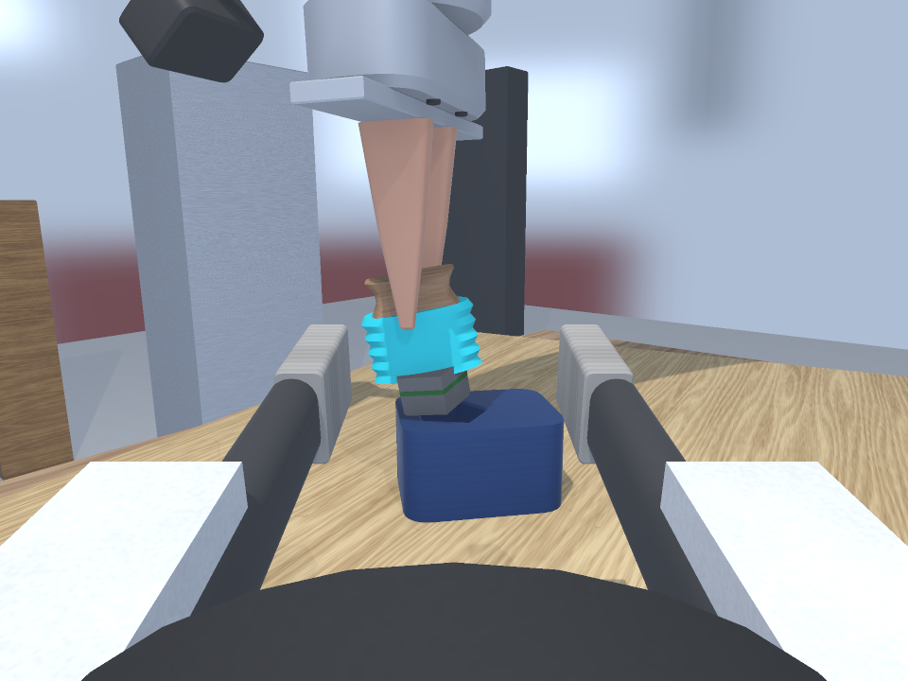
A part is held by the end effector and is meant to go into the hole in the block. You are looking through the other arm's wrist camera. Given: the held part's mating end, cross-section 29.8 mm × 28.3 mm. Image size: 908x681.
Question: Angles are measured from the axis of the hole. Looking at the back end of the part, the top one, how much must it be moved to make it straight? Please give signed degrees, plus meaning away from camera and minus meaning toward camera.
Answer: +8°
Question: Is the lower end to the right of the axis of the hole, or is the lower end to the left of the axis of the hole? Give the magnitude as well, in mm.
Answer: left, 6.6 mm
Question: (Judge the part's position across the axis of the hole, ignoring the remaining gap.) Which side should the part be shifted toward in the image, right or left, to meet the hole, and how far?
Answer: Right, 6.6 mm
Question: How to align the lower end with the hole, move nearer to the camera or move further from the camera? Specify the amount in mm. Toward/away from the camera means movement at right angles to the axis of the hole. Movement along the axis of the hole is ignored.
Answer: further, 2.4 mm
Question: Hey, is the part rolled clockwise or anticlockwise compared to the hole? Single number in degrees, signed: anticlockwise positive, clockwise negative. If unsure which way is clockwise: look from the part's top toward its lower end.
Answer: -6
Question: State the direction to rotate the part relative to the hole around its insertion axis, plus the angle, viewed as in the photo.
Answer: counterclockwise, 6°
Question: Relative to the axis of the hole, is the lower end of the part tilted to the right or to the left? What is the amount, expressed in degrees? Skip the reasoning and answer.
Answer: right, 9°
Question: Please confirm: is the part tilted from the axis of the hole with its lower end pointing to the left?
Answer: no
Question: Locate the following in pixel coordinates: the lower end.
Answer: [434, 401]
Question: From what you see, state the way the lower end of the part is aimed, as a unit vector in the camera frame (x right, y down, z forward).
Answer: [0.17, 0.92, 0.34]
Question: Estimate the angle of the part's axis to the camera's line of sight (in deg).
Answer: 65°
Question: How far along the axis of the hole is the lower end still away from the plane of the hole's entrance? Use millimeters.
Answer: 5.0 mm
